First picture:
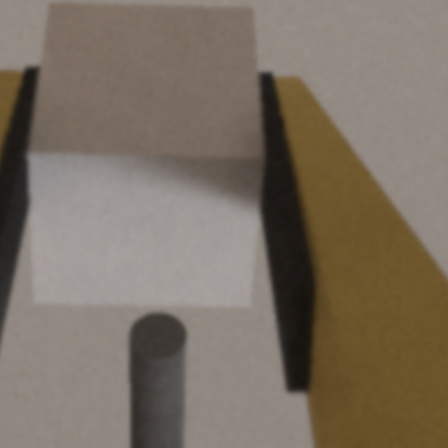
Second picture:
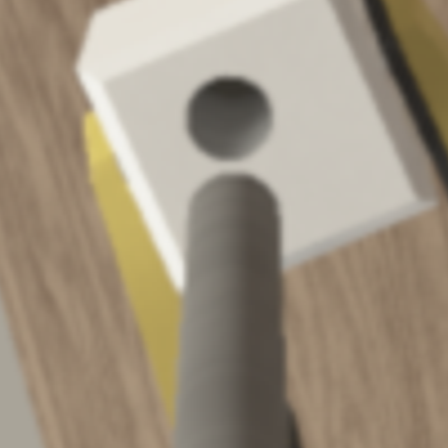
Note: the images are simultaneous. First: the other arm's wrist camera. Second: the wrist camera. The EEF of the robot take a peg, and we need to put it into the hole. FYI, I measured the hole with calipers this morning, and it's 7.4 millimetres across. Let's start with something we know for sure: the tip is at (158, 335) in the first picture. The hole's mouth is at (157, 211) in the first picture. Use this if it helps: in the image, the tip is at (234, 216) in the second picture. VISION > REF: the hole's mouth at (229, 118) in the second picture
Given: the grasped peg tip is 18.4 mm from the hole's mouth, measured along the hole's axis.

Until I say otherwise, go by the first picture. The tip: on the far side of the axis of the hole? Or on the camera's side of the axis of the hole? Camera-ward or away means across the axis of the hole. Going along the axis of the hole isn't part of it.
Camera's side
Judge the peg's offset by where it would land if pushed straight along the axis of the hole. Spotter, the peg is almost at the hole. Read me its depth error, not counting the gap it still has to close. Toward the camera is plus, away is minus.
+2.9 mm
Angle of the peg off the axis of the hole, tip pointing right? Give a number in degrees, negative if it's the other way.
-1
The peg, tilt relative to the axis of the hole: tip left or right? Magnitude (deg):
Left, 1°
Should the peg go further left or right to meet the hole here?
left
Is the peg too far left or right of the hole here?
right
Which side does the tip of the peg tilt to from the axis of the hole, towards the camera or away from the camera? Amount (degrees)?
Away, 4°
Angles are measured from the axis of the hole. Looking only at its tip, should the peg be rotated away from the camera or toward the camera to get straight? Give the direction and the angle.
Toward the camera, 4°
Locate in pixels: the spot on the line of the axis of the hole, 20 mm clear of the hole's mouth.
(153, 323)
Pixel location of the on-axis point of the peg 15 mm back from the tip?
(157, 419)
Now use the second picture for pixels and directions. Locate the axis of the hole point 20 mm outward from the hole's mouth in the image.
(225, 184)
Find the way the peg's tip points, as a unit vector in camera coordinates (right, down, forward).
[-0.03, -0.22, 0.97]
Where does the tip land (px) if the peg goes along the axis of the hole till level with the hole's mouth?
(236, 152)
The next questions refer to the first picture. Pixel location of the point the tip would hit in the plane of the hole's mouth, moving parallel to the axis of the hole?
(162, 231)
